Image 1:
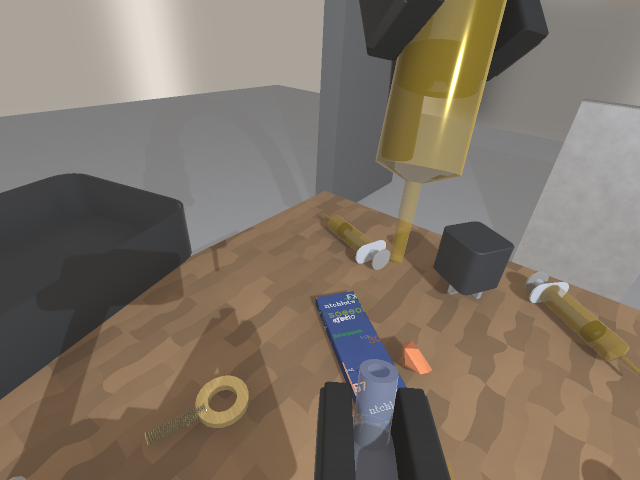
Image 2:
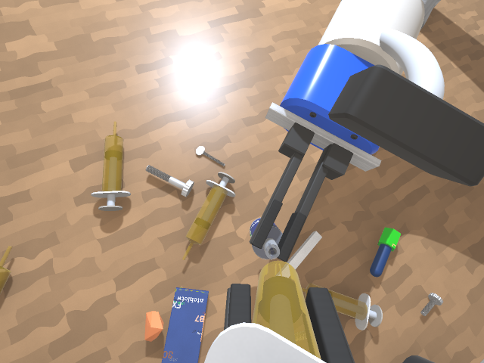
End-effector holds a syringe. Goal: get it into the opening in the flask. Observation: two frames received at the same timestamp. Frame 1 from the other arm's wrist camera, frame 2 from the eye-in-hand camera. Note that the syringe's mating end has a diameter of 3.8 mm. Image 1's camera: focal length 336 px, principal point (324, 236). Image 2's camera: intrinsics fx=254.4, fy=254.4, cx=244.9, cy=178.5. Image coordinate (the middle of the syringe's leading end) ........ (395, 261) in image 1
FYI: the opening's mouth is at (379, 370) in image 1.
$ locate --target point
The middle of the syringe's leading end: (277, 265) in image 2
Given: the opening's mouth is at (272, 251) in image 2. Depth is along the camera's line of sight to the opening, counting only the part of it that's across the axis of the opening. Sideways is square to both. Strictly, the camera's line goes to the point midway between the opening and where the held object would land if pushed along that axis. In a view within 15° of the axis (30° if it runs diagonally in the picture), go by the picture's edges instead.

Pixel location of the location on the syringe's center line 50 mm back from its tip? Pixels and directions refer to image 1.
(449, 31)

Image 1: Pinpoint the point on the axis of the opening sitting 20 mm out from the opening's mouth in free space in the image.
(388, 296)

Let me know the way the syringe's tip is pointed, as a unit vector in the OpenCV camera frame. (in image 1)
[-0.19, 0.97, 0.18]

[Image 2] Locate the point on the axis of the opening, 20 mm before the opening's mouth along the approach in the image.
(276, 260)

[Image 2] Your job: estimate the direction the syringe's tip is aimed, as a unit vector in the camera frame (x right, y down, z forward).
[0.11, 0.02, 0.99]

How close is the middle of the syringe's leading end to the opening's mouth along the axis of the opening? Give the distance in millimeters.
28.7 mm

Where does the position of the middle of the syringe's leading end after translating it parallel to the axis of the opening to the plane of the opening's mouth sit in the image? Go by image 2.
(271, 251)

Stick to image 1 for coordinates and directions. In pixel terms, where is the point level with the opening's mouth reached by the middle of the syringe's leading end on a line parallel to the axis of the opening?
(381, 369)

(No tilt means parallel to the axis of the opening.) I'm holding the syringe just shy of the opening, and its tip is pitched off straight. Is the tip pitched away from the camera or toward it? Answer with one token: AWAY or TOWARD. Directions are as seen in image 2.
AWAY

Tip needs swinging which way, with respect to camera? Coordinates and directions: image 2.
Toward the camera.

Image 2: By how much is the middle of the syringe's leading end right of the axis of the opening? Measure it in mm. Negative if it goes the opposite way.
-0.7
